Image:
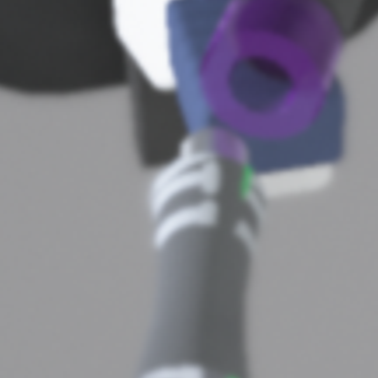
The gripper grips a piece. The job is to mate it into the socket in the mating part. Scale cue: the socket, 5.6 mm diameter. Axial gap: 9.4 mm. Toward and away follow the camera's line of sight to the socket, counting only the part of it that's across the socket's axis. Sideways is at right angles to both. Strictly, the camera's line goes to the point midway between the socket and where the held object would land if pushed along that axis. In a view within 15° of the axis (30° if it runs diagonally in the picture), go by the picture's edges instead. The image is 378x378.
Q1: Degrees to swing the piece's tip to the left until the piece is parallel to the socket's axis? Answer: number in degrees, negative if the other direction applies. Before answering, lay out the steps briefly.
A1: Tip at (214, 152)
20 mm back along its center line: (199, 315)
If it were straight, that would be at (143, 313)
The difference has a component of 52.0 px to the right
At about 14.36 px/mm, that's 52.0 / 14.36 = 3.6 mm
Its tail end leans asin(3.6 / 20) = 10° that way, so its tip points to the left
Answer: -10

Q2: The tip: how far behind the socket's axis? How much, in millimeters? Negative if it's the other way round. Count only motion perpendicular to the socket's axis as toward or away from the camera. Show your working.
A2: Tip at (214, 152), socket at (261, 85)
Gap along the axis ≈ 9.4 mm
Pushed straight in, it lands at (243, 88)
Its miss has a component of 9.6 px away from the viewer
Scale that way ≈ 9.85 px/mm
Offset = 9.6 / 9.85 = 1.0 mm
Answer: +1.0

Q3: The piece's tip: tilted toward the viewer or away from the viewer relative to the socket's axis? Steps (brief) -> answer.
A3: Tip at (214, 152)
20 mm back along its center line: (199, 315)
If it were straight, that would be at (143, 313)
The difference has a component of 16.3 px toward the viewer
At about 10.46 px/mm, that's 16.3 / 10.46 = 1.6 mm
Its tail end leans asin(1.6 / 20) = 5° that way, so its tip points away from the viewer
Answer: away

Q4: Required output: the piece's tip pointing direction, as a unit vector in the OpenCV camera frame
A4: [-0.03, -0.61, 0.79]

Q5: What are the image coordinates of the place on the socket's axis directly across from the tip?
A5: (233, 150)

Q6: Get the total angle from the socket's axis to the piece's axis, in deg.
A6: 11°
